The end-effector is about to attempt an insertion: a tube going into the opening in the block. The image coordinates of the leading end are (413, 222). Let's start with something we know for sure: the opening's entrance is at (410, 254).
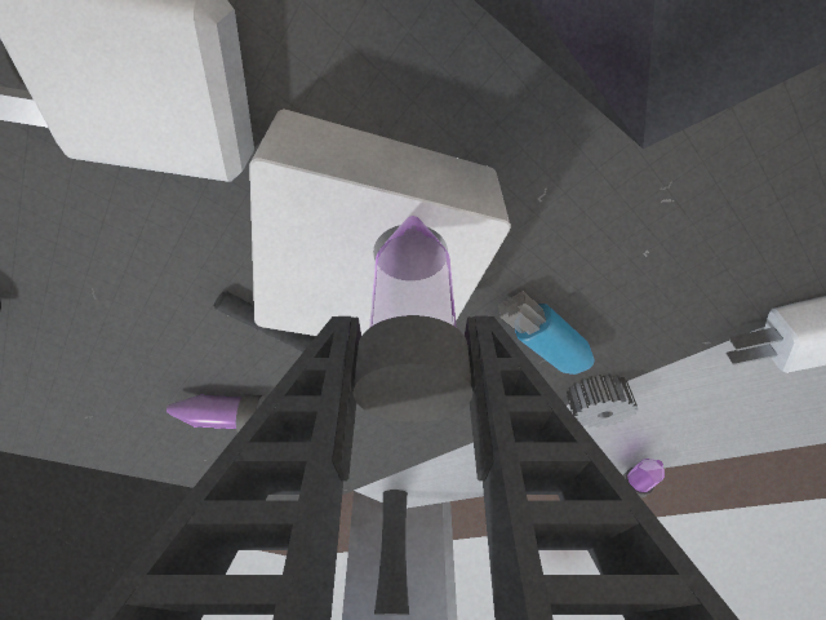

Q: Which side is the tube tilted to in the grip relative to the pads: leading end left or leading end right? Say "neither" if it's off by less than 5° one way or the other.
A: neither
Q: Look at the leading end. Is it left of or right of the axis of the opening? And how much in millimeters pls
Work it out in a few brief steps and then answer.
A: Leading end at (413, 222), opening at (410, 254)
Gap along the axis ≈ 0.2 mm
Pushed straight in, it lands at (413, 222)
Its miss has a component of 2.2 px right
Scale that way ≈ 3.82 px/mm
Offset = 2.2 / 3.82 = 0.6 mm
Answer: 0.6 mm right
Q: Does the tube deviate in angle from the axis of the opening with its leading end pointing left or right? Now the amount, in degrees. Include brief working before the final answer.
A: Leading end at (413, 222)
30 mm back along its center line: (413, 314)
If it were straight, that would be at (413, 314)
The difference has a component of 0.0 px left
At about 4.98 px/mm, that's 0.0 / 4.98 = 0.0 mm
Its rear end leans asin(0.0 / 30) = 0° that way
Answer: 0°
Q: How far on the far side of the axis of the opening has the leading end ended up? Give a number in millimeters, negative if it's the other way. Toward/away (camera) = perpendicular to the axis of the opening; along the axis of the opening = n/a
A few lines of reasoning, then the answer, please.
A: Leading end at (413, 222), opening at (410, 254)
Gap along the axis ≈ 0.2 mm
Pushed straight in, it lands at (413, 222)
Its miss has a component of 31.9 px toward the camera
Scale that way ≈ 3.02 px/mm
Offset = 31.9 / 3.02 = 10.6 mm
Answer: -10.6
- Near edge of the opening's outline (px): (410, 223)
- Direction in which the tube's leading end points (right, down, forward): [0.00, -0.76, 0.65]
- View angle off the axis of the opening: 41°
